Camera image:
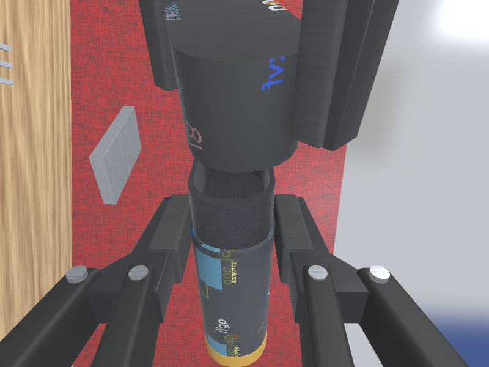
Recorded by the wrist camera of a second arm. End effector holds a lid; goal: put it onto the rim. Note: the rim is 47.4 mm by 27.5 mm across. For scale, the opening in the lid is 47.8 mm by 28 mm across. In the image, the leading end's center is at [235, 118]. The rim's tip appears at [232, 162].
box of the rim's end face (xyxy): [187, 133, 275, 205]
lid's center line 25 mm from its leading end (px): [232, 36]
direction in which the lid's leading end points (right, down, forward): [0.01, 0.71, 0.71]
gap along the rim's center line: 15.0 mm
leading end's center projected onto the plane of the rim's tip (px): [235, 158]
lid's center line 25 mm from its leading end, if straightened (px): [233, 32]

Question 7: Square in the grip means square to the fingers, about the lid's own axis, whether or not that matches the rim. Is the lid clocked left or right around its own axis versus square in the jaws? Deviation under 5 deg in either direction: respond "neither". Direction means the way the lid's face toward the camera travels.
left

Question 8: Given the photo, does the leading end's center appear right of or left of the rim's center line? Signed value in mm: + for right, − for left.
1.1

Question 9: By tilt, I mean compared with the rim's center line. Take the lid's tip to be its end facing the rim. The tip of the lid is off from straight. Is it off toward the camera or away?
away

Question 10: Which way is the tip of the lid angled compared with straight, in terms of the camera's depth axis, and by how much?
Away from the camera, 10.8°

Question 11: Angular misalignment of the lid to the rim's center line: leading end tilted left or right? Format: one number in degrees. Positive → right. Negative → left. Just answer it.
0.7

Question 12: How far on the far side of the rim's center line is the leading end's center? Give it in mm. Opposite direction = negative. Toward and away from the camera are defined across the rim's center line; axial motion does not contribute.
2.7

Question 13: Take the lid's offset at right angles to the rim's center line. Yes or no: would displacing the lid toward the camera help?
Yes

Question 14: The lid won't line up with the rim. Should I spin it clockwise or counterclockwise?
Spin it 14.0° clockwise.

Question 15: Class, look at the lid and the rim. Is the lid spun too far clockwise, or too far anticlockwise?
anticlockwise
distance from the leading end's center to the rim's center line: 2.9 mm
